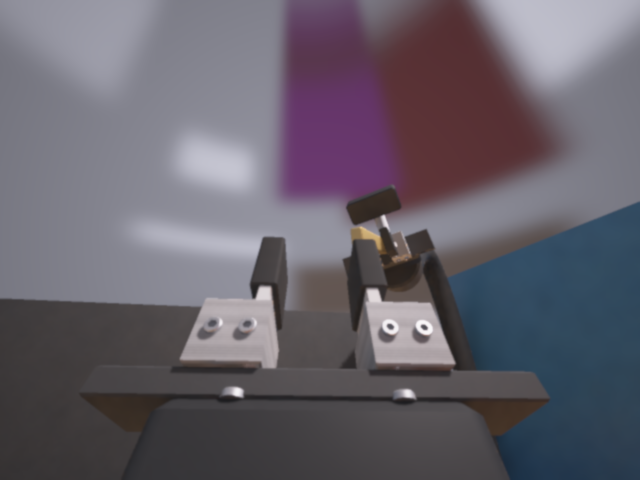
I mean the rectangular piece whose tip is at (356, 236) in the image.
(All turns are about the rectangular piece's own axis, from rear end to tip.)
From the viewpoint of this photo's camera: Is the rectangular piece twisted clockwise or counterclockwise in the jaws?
clockwise
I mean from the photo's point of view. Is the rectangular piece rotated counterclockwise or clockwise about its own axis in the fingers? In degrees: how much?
clockwise, 12°
